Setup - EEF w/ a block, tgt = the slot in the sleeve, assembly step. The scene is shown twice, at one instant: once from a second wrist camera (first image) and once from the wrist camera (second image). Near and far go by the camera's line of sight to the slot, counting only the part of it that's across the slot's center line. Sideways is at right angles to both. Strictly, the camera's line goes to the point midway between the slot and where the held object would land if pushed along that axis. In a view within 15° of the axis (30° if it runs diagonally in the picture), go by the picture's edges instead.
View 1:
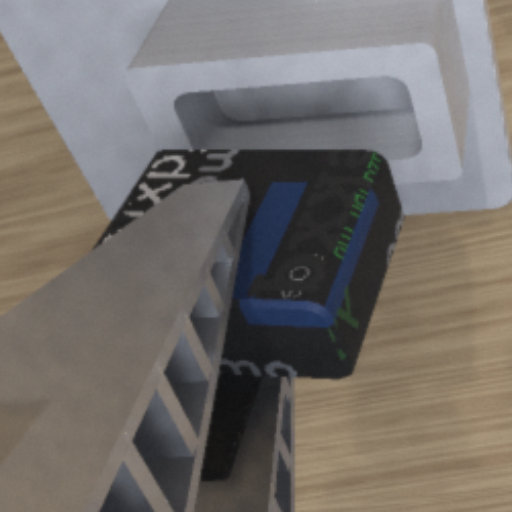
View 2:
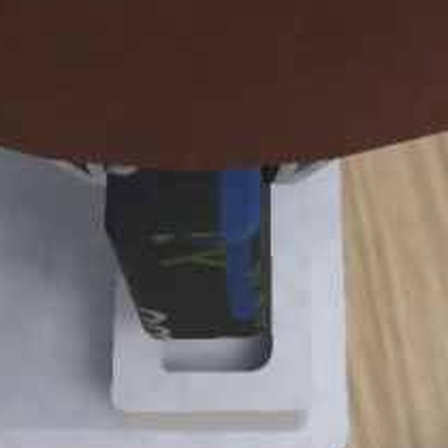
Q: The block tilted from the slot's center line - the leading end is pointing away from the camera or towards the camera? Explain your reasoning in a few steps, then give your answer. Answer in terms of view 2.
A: Leading end at [205, 212]
10 mm back along its center line: [198, 174]
If it were straight, that would be at [198, 183]
The difference has a component of 9.4 px away from the camera
At about 7.41 px/mm, that's 9.4 / 7.41 = 1.3 mm
Its tail end leans asin(1.3 / 10) = 7° that way, so its leading end points towards the camera
Final answer: towards
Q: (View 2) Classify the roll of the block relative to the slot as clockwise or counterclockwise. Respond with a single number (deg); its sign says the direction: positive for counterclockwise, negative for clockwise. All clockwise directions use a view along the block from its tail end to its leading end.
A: 1
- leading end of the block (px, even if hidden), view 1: [281, 185]
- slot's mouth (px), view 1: [300, 126]
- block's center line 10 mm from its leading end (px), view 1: [257, 234]
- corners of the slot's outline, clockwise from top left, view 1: [167, 94], [405, 74], [425, 157], [204, 174]
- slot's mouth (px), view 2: [212, 244]
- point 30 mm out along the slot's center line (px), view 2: [194, 163]
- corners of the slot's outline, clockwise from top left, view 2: [156, 128], [269, 124], [273, 372], [151, 372]
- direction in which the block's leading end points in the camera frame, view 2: [0.09, 0.39, 0.92]
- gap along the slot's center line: 13.9 mm
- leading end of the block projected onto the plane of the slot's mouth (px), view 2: [212, 245]
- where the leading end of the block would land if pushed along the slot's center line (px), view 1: [300, 126]
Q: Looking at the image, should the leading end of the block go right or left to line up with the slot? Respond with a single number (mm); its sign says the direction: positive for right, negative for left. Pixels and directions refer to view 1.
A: -0.1
